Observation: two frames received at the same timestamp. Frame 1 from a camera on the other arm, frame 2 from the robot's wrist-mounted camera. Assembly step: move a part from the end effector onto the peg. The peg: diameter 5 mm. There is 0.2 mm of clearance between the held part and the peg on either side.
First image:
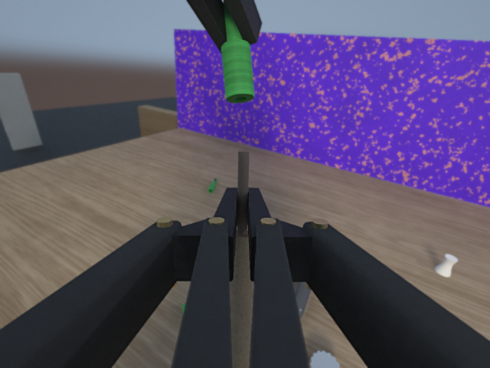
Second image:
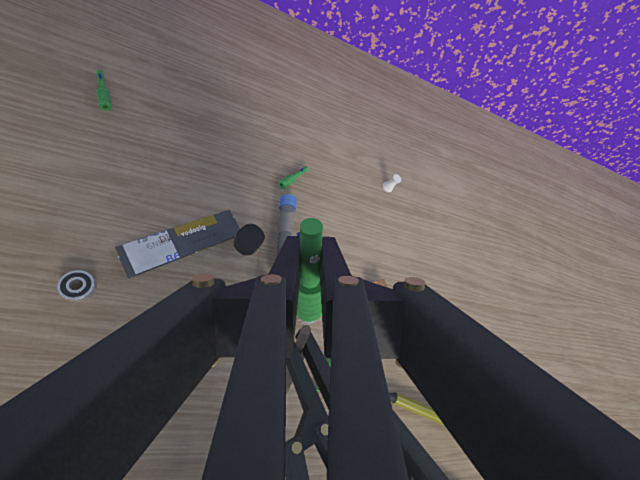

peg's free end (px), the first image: [243, 151]
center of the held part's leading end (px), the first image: [240, 98]
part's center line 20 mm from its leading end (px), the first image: [236, 52]
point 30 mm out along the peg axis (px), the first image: [245, 81]
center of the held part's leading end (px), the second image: [309, 308]
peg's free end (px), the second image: [305, 329]
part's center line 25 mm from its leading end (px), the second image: [310, 276]
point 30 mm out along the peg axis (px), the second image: [317, 302]
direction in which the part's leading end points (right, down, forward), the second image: [-0.04, 0.66, 0.75]
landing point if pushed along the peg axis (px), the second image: [301, 329]
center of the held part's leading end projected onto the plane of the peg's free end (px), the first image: [239, 151]
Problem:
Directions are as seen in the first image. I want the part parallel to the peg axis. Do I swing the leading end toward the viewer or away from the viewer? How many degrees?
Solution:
away, 7°
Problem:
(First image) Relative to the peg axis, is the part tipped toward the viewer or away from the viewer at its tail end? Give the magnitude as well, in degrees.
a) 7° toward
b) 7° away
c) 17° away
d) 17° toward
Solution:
b
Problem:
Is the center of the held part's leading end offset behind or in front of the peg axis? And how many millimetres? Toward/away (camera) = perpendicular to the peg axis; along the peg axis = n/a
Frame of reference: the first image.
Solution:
behind, 1.2 mm
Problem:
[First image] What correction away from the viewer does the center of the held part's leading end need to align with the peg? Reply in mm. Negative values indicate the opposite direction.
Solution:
-1.2
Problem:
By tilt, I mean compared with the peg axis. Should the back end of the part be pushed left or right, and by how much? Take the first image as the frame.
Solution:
Right, 6°
